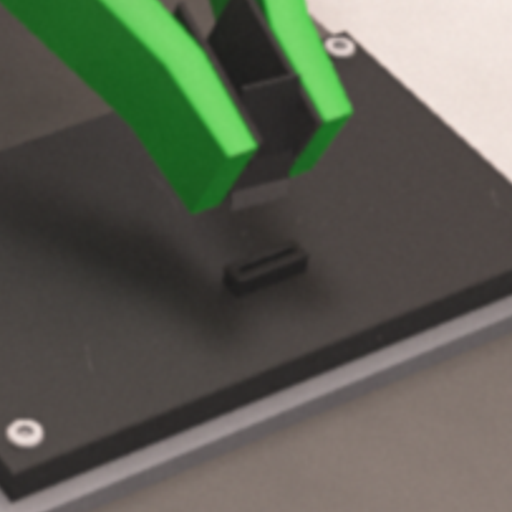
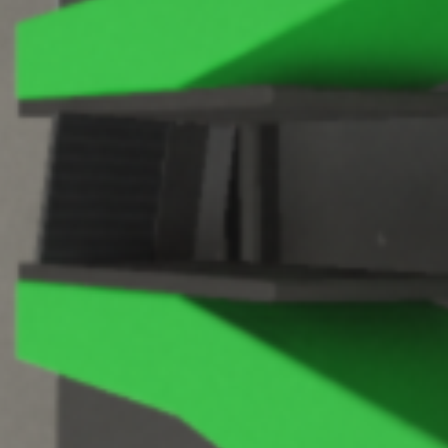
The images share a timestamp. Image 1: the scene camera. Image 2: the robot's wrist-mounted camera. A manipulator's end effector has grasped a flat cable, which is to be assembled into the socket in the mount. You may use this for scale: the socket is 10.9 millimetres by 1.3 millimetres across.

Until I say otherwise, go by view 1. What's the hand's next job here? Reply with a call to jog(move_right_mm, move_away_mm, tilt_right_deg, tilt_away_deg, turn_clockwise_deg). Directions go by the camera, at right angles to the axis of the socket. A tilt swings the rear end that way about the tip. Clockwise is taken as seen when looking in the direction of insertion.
jog(2.5, -2.9, 0, 1, -8)

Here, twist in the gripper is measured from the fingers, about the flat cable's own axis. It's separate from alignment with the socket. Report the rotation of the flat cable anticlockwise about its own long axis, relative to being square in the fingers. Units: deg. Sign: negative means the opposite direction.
-8
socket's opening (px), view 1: (266, 258)
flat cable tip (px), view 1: (257, 202)
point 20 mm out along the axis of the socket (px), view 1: (278, 163)
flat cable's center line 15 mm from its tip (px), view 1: (266, 131)
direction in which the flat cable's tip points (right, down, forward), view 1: [-0.06, 0.69, 0.72]
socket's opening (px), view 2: (230, 195)
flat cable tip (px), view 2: (222, 194)
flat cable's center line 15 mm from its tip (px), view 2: (122, 190)
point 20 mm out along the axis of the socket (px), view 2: (107, 194)
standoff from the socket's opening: 9.3 mm
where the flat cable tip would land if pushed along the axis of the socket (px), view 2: (274, 194)
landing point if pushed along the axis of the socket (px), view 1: (252, 245)

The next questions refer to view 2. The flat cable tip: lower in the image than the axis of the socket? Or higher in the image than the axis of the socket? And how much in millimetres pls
0.1 mm higher

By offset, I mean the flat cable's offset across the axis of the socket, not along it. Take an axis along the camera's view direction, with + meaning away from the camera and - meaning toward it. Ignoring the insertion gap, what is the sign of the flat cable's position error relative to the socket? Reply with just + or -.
-
